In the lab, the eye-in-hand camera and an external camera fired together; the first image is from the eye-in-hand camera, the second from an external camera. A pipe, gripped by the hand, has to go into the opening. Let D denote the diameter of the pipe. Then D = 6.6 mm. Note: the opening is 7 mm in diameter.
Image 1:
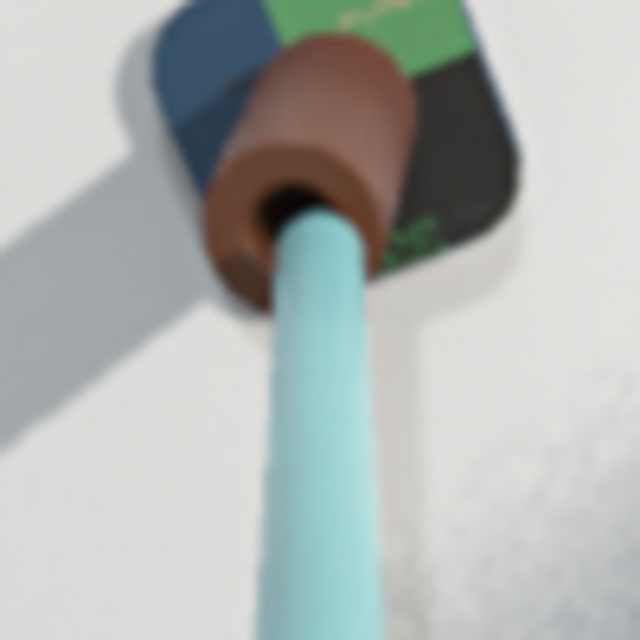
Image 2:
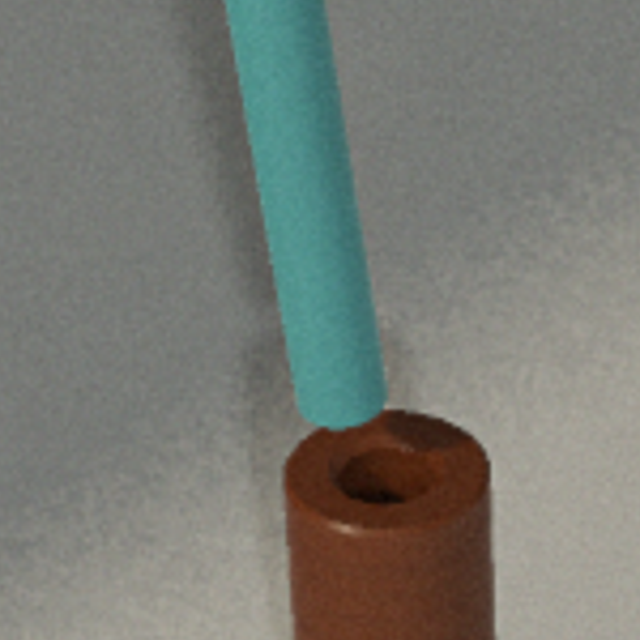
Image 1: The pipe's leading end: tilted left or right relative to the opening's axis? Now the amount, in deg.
3 degrees left

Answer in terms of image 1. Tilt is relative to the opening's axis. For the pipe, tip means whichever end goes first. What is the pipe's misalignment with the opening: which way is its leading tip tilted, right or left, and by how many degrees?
Left, 3 degrees

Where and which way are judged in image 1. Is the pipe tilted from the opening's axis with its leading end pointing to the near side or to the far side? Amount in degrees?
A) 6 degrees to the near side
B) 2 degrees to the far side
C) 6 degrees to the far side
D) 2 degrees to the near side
C

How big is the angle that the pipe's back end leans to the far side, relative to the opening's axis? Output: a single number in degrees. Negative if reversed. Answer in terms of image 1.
-6

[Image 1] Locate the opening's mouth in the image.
(292, 231)

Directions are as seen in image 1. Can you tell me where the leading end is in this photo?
(320, 257)

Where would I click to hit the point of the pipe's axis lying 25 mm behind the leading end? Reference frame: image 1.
(319, 330)

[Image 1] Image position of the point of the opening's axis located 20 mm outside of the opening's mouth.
(265, 306)

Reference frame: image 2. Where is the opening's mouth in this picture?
(386, 468)

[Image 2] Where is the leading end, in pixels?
(342, 397)

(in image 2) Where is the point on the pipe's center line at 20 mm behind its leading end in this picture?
(305, 179)

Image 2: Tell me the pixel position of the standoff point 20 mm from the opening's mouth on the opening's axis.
(376, 239)

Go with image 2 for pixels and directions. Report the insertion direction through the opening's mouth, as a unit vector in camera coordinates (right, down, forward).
[0.03, 0.81, 0.59]

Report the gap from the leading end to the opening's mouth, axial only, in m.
0.0066

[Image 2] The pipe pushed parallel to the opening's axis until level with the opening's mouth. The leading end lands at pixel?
(346, 470)

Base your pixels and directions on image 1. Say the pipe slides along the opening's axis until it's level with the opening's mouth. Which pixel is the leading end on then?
(327, 233)

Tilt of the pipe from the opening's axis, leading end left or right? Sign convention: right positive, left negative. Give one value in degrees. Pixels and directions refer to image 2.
+5
